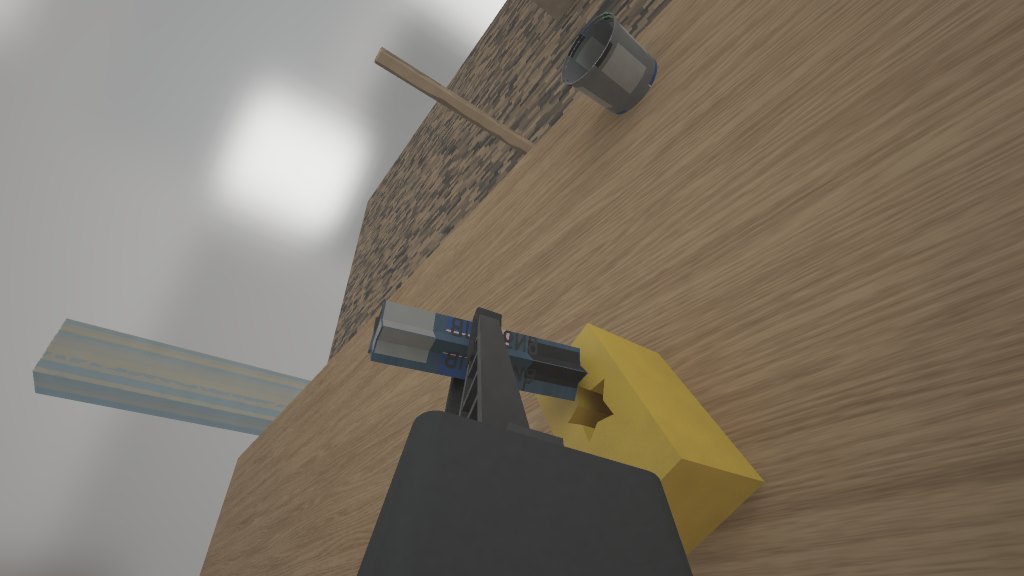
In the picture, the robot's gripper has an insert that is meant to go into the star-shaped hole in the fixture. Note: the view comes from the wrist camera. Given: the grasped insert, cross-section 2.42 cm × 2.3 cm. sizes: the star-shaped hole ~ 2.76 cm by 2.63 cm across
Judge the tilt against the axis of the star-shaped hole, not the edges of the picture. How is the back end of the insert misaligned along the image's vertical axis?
Tilted down
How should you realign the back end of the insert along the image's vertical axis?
Tilt it up
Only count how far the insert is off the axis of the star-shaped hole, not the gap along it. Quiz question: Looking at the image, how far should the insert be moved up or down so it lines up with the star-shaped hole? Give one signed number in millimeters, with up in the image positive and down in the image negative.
-11.5 mm
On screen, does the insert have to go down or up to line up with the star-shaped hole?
Down
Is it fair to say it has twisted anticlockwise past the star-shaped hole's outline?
Yes
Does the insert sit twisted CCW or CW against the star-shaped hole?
It sits twisted 8° CCW.
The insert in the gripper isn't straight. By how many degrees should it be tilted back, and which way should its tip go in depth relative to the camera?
9°, tip away from the camera
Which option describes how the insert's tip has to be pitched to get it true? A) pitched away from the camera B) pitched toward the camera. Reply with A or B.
A
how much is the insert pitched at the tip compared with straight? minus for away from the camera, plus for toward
+9°
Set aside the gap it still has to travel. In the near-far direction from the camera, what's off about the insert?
It's too far from the camera.
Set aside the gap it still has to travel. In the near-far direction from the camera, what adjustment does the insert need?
Move it nearer the camera.
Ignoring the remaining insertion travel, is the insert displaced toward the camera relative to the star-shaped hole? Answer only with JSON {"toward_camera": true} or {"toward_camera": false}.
{"toward_camera": false}
